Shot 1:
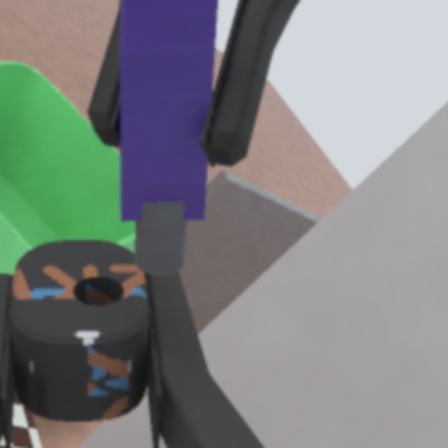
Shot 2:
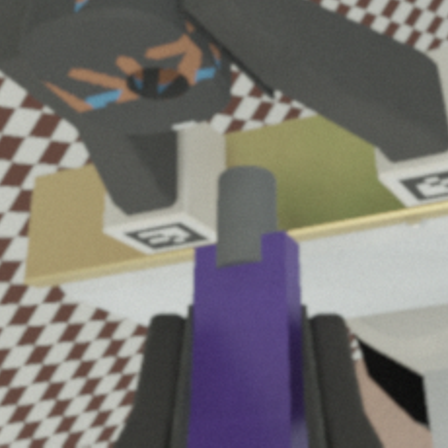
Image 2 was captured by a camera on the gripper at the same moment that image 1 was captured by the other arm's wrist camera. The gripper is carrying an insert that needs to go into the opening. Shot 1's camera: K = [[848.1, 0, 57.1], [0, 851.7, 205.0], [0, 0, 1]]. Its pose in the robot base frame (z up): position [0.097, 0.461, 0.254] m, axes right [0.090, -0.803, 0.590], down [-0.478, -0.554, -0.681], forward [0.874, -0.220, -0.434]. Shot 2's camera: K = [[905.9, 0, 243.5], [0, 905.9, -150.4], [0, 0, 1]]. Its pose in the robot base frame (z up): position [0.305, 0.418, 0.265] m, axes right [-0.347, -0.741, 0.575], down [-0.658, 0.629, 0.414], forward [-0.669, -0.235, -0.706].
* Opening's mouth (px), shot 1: (98, 290)
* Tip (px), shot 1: (159, 262)
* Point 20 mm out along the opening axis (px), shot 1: (97, 179)
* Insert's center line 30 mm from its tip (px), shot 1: (166, 65)
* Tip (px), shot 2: (246, 177)
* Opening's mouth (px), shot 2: (157, 83)
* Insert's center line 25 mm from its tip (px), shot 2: (247, 408)
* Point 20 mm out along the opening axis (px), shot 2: (145, 241)
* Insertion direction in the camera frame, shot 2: [0.00, -0.71, 0.70]
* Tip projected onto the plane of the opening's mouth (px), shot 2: (246, 100)
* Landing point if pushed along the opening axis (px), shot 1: (157, 321)
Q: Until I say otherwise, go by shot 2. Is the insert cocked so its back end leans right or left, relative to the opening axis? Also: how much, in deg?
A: 0°
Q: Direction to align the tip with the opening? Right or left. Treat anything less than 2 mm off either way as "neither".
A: Left
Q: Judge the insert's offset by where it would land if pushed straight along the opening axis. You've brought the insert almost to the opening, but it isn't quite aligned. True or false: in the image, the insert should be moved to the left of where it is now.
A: True
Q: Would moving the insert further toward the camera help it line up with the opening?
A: Yes
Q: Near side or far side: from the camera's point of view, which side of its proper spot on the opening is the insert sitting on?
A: Far side
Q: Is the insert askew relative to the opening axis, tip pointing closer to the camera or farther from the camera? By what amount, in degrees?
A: 0°
